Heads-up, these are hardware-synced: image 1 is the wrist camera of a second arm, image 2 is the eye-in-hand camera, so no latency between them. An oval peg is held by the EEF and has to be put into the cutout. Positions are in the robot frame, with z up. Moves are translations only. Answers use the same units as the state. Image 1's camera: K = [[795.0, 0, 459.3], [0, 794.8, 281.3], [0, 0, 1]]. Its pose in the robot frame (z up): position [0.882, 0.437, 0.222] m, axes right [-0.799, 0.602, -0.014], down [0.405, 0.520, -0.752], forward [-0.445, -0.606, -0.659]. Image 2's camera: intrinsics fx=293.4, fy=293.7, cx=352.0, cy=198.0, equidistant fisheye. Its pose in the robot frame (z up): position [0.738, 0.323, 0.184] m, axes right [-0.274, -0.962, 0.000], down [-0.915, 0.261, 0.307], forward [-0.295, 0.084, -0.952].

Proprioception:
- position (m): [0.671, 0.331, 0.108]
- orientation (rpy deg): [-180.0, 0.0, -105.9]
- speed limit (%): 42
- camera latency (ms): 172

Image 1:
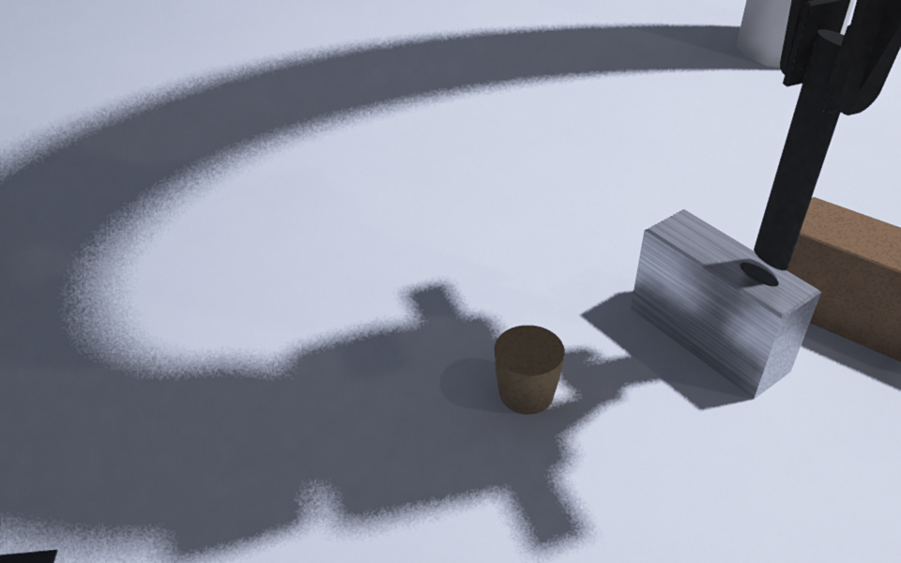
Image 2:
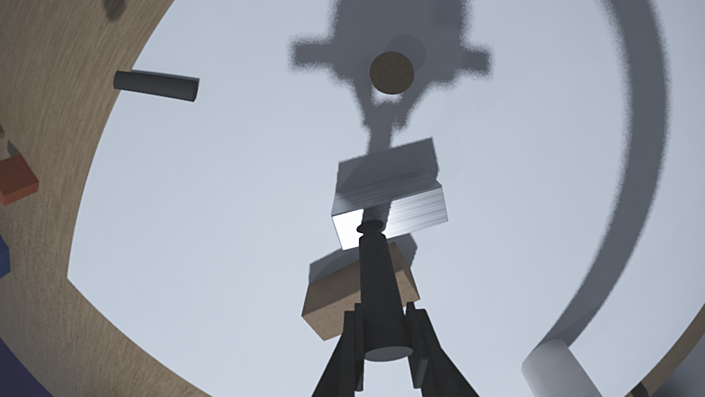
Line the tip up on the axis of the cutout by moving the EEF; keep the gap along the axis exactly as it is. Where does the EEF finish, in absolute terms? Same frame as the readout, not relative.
[0.675, 0.331, 0.108]
